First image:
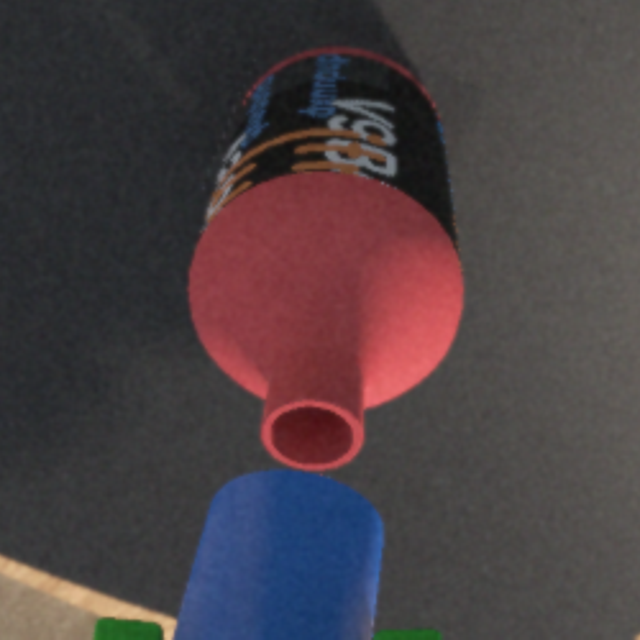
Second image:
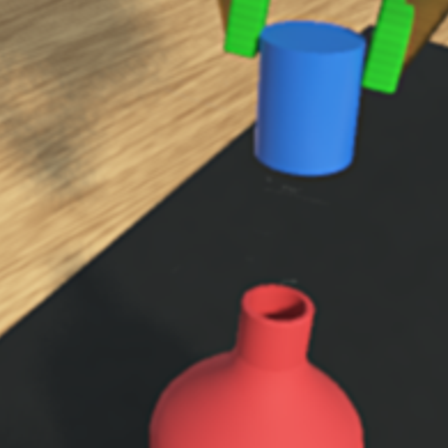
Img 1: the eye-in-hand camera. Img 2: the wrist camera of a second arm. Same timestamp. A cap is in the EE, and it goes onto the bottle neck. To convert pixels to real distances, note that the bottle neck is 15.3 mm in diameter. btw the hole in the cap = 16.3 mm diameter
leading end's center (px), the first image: (296, 524)
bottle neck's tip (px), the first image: (311, 436)
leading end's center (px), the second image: (303, 153)
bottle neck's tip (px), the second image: (278, 303)
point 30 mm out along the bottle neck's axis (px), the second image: (298, 176)
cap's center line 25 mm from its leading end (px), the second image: (312, 38)
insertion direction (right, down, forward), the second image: [-0.15, 0.87, 0.47]
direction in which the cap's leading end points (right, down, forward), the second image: [-0.08, 0.86, 0.51]
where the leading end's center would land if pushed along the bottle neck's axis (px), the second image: (284, 272)
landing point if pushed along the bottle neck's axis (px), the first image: (312, 369)
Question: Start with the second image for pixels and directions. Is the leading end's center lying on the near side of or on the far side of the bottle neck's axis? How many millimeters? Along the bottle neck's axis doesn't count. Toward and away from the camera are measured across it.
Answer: far side, 13 mm
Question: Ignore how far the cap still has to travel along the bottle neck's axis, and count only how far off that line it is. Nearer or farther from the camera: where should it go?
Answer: nearer
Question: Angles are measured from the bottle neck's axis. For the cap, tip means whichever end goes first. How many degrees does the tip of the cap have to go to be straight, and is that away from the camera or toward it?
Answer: 2°, toward the camera
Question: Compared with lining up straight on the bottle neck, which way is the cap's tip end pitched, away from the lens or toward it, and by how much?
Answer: Away from the lens, 2°
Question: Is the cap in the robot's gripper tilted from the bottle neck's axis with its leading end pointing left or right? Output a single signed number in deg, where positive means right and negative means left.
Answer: 4
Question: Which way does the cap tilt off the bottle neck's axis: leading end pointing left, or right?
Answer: right
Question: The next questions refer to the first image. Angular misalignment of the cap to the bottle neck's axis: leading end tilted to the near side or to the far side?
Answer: near side
